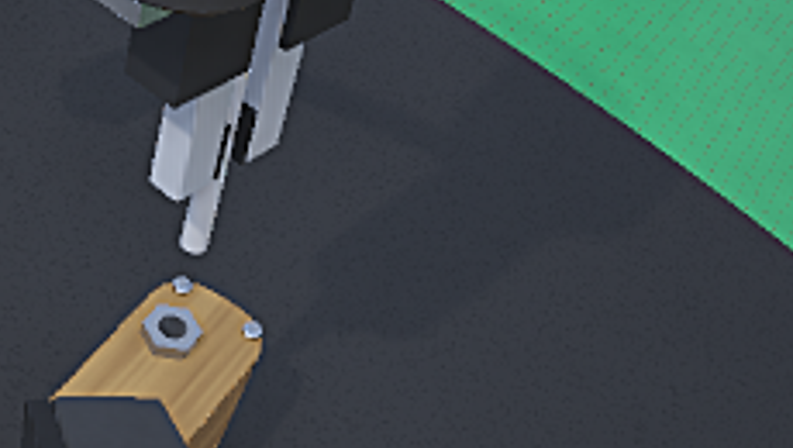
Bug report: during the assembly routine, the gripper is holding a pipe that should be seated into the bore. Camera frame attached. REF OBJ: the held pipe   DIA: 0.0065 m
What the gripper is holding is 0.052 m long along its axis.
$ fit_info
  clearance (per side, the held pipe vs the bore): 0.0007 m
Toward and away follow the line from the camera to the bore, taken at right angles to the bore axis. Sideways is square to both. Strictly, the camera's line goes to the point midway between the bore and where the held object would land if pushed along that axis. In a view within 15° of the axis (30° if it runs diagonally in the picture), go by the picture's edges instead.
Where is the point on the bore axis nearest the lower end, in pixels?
x=202, y=239

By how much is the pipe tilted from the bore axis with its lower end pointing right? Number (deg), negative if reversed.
3

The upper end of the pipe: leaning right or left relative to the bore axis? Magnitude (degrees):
3 deg left

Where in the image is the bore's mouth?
x=172, y=327

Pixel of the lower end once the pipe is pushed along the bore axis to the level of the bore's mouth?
x=164, y=332

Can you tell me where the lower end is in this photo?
x=193, y=244
